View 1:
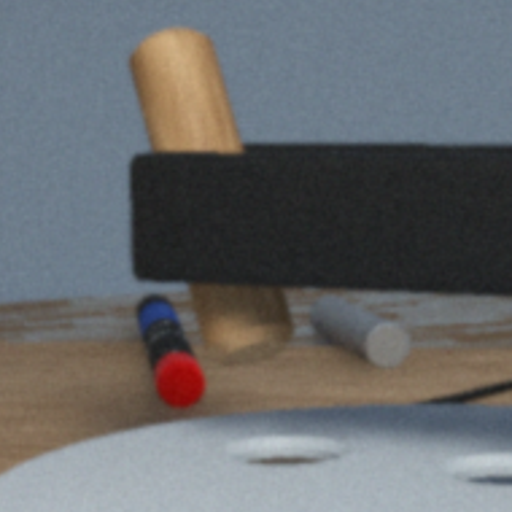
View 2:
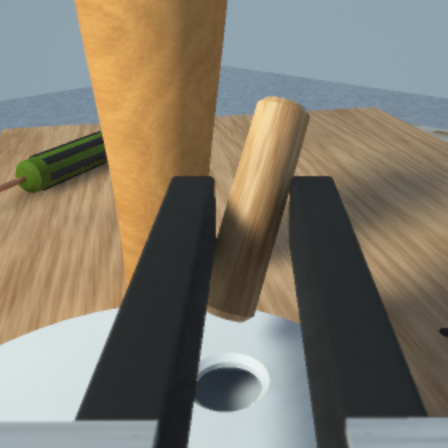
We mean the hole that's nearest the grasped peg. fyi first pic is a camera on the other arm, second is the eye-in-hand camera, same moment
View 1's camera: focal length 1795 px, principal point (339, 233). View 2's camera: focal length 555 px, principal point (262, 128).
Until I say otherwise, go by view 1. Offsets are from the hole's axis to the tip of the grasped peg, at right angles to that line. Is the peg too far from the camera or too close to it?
Too far from the camera, by 1.4 mm.
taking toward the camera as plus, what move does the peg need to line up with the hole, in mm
+1.4 mm
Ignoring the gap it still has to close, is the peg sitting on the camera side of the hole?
No
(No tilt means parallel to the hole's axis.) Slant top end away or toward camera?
toward
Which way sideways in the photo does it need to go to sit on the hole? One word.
right
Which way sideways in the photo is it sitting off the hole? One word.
left
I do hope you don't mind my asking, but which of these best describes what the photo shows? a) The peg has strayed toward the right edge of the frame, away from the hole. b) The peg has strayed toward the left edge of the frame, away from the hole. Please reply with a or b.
b
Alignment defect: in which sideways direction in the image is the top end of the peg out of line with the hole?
Left
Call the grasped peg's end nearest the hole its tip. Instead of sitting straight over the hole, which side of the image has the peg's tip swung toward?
Right
